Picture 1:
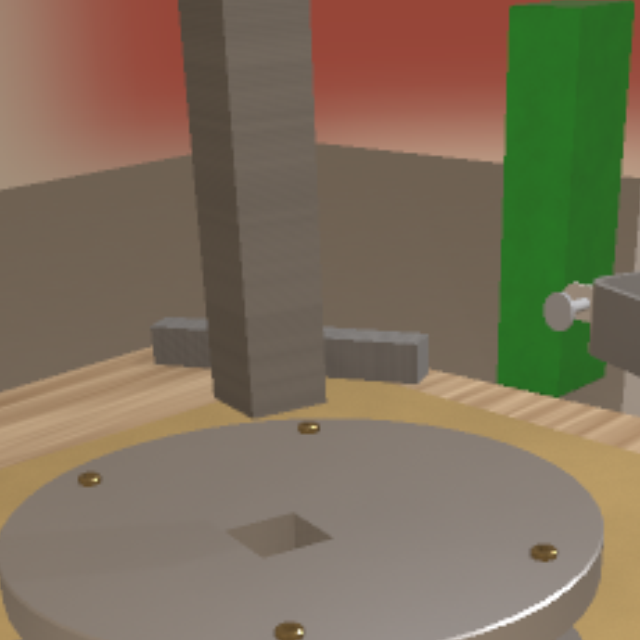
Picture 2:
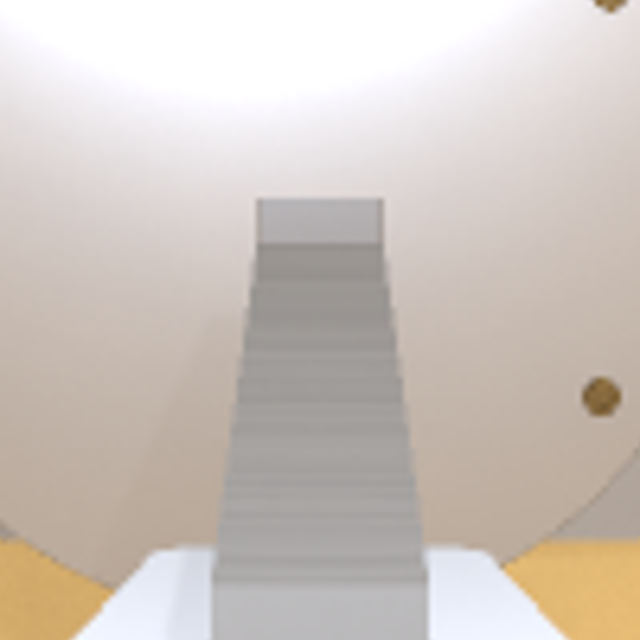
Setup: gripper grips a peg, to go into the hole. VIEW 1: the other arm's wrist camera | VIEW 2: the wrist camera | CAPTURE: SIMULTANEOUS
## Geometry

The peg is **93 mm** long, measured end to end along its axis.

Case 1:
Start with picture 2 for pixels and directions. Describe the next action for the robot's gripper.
It's lined up and straight, so push it straight in.
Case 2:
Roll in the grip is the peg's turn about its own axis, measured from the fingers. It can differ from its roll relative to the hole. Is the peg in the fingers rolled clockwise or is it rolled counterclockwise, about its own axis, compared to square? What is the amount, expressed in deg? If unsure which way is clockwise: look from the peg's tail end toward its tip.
0°
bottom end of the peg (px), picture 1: (269, 400)
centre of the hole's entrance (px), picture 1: (278, 534)
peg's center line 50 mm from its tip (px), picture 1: (244, 17)
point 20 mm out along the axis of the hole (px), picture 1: (270, 412)
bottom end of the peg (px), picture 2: (319, 306)
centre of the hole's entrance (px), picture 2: (319, 258)
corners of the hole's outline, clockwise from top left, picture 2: (259, 199), (380, 199), (379, 316), (260, 316)
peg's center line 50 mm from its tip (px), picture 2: (319, 461)
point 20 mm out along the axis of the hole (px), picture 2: (319, 301)
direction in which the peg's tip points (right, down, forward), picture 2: [0.00, -0.10, 0.99]
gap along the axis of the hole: 21.8 mm
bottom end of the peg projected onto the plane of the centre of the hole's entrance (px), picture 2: (319, 258)
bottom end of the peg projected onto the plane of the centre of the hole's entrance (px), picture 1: (278, 534)
